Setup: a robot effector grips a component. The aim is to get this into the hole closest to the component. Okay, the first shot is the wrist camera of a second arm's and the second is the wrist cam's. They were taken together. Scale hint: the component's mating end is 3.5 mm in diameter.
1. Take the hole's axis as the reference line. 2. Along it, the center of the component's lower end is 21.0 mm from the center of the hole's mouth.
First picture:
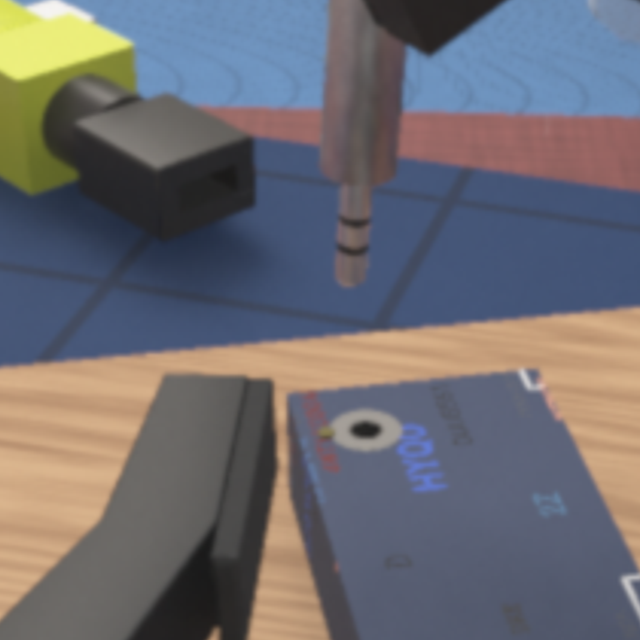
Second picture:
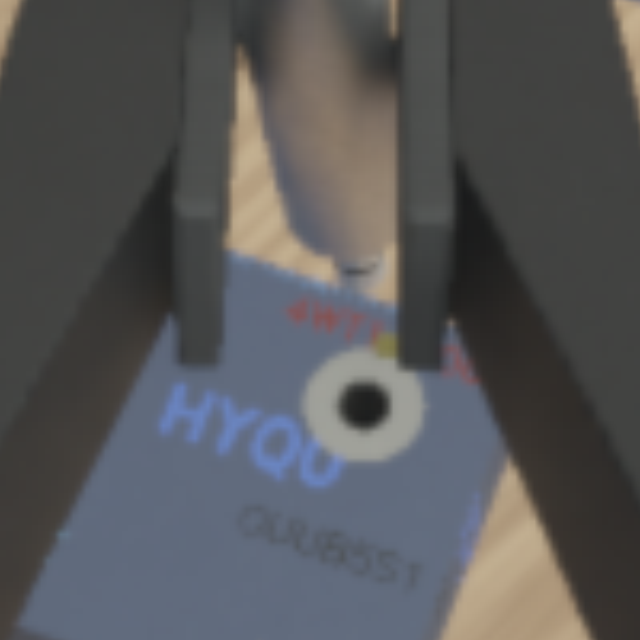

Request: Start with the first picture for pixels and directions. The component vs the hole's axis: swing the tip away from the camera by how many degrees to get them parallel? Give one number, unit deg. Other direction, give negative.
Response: -1
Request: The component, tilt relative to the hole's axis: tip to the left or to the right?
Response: left
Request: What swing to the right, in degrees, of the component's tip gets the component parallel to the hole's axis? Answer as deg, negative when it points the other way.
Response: 4
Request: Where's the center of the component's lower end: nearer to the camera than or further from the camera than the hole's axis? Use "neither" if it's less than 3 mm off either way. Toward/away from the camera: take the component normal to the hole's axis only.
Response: neither
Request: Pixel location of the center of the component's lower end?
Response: (349, 281)
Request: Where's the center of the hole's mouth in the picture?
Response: (365, 430)
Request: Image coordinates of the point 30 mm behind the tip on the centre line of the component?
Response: (367, 28)
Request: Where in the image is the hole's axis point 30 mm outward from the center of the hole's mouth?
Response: (366, 205)
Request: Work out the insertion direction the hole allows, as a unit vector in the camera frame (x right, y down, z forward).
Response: [-0.04, 0.80, 0.59]
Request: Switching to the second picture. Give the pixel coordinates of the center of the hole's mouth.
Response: (364, 405)
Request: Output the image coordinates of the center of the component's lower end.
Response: (361, 270)
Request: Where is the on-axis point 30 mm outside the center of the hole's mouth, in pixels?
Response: (357, 248)
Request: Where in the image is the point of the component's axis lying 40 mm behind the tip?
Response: (317, 33)
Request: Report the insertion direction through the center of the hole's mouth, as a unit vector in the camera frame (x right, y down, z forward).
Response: [0.03, 0.42, 0.91]
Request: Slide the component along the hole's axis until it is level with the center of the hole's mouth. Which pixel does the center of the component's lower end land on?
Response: (365, 378)
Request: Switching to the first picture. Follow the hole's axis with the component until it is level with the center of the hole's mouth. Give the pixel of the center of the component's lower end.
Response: (350, 434)
